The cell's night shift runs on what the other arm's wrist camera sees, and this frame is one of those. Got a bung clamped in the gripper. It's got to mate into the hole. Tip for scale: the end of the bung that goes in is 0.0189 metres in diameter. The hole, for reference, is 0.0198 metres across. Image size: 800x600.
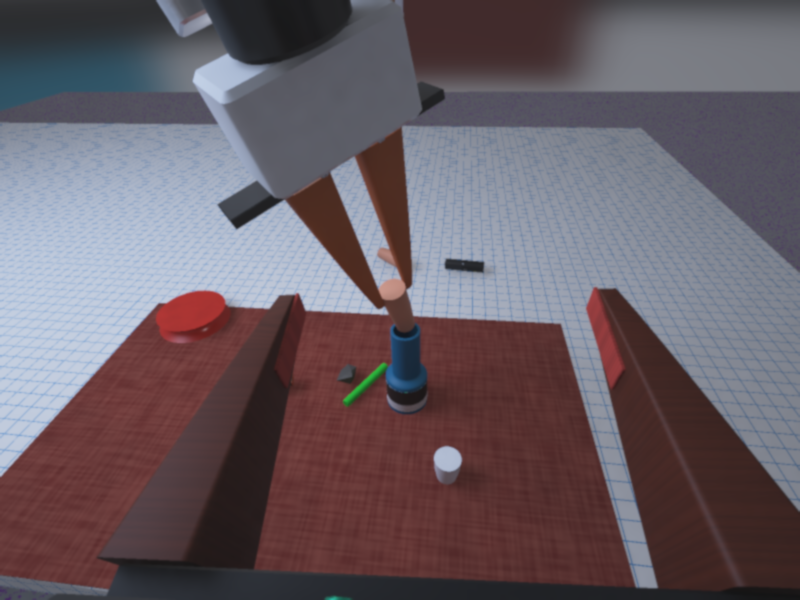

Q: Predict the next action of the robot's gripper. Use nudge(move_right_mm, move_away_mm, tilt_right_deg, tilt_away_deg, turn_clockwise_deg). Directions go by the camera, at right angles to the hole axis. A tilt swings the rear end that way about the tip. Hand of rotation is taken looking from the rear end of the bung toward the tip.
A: nudge(-0.3, -3.8, 12, 13, 0)
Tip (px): (405, 324)
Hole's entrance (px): (405, 329)
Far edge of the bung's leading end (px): (405, 317)
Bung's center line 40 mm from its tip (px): (393, 293)
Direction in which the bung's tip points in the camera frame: [0.23, 0.61, 0.76]
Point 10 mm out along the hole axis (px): (405, 320)
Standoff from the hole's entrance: 2.4 mm
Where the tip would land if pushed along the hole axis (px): (405, 326)
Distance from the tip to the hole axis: 3.8 mm
